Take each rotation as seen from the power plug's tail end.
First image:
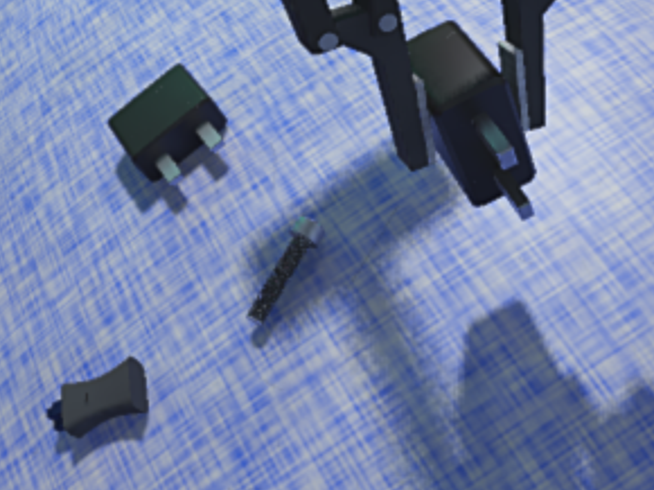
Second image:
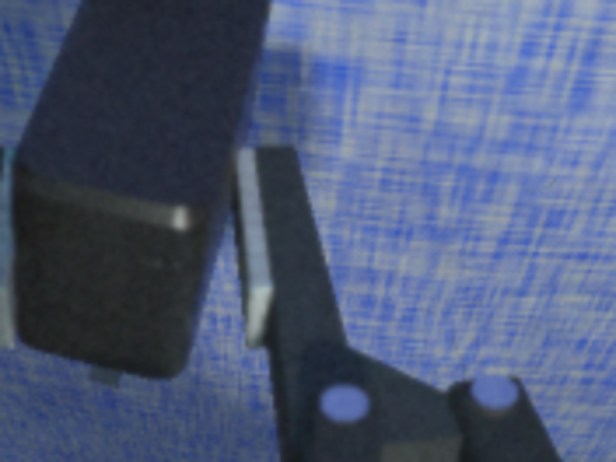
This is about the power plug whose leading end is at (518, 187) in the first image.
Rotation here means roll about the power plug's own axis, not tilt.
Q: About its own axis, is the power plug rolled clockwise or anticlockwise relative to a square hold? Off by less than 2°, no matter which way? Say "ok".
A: clockwise

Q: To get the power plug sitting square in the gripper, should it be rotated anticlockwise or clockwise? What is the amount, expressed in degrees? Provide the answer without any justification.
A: anticlockwise, 15°
